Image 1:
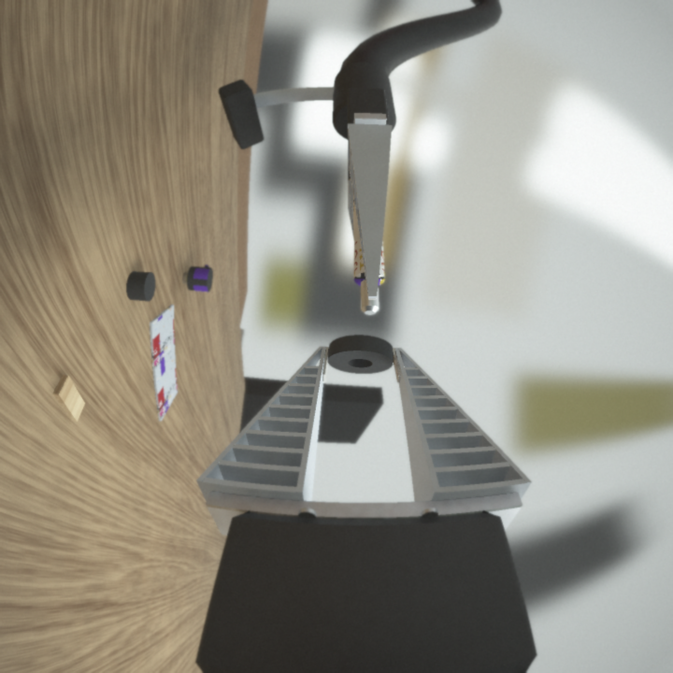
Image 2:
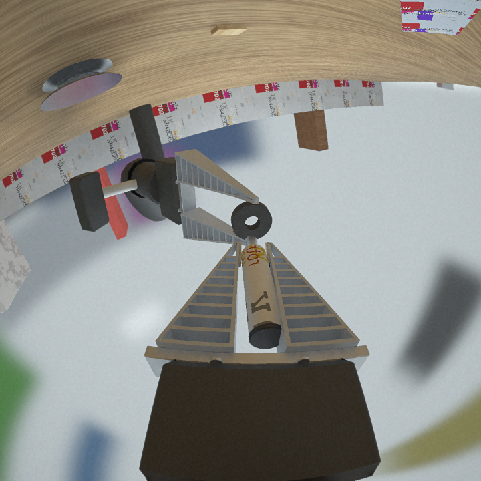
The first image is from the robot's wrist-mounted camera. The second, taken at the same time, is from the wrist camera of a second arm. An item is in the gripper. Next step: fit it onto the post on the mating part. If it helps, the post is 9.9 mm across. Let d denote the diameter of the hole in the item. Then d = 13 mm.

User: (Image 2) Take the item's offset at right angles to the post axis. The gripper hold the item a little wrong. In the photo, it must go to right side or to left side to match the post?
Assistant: Left side
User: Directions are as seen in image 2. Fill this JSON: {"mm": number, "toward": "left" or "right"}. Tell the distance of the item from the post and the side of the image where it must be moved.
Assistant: {"mm": 4, "toward": "left"}
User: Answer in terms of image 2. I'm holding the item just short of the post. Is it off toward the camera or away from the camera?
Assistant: It's off toward the camera.
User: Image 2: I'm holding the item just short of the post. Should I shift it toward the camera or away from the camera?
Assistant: I should shift it away from the camera.
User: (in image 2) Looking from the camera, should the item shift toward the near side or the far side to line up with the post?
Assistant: Far side
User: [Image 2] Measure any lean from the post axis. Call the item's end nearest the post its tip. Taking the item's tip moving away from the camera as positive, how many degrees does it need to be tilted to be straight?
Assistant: -4°
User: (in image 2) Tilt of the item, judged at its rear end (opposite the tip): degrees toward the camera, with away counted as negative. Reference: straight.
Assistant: 4°
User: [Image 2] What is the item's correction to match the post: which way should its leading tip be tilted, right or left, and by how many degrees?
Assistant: Left, 5 degrees
